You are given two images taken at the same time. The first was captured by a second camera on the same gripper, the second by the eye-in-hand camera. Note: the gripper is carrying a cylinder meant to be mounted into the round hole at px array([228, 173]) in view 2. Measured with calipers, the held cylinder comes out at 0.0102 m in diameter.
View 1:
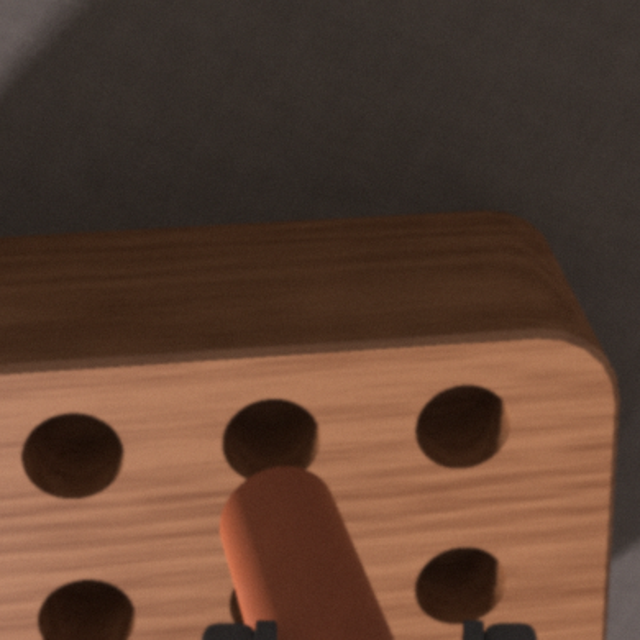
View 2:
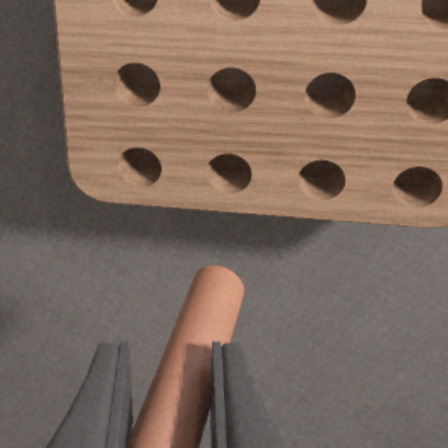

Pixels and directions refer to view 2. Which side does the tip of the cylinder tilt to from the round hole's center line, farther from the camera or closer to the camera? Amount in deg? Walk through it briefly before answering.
If it were straight, the cylinder would be seen about 41° from end-on
It's seen about 46° from end-on
Its back end leans 46 - 41 = 5° farther from the camera, so its tip points closer to the camera
Answer: closer, 5°
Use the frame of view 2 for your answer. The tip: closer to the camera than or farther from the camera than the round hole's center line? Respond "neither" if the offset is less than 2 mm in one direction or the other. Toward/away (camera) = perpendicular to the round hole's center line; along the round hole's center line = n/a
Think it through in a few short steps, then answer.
View 2: tip at x=218, y=286, round hole at x=228, y=173
View 1: tip at x=278, y=519, round hole at x=271, y=441
Let g be the gap along the axis, d the offset away from view 2's camera, and s the offset to the right in view 2
s ≈ 1.1 mm
In view 2 it looks 21.8 mm out along the axis: 0.52 g + 0.85 d - 0.01 s = 21.8
In view 1 it looks 6.5 mm out along the axis: 0.55 g - 0.83 d - 0.1 s = 6.5
Solving: g = 26.4 mm, d = 9.5 mm
Answer: farther
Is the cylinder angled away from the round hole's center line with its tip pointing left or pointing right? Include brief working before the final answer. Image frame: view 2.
Tip at x=218, y=286
30 mm back along its center line: x=171, y=422
If it were straight, that would be at x=200, y=421
The difference has a component of 29.2 px left
At about 6.56 px/mm, that's 29.2 / 6.56 = 4.5 mm
Its back end leans asin(4.5 / 30) = 9° that way, so its tip points right
Answer: right
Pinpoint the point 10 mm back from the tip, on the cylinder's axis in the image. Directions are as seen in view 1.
x=302, y=588
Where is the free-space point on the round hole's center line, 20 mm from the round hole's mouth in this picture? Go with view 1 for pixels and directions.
x=280, y=563
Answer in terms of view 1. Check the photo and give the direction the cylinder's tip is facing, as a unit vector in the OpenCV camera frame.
[-0.28, -0.25, 0.93]
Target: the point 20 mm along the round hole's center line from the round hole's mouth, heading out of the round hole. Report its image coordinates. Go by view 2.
x=221, y=226
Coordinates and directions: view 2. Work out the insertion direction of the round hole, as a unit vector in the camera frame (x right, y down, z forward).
[0.13, -0.39, 0.91]
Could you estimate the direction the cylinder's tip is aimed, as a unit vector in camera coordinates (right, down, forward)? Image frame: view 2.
[0.28, -0.43, 0.86]
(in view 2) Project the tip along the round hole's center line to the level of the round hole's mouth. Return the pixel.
x=228, y=209
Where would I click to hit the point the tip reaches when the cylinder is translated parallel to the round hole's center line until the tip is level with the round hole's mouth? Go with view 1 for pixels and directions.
x=266, y=362
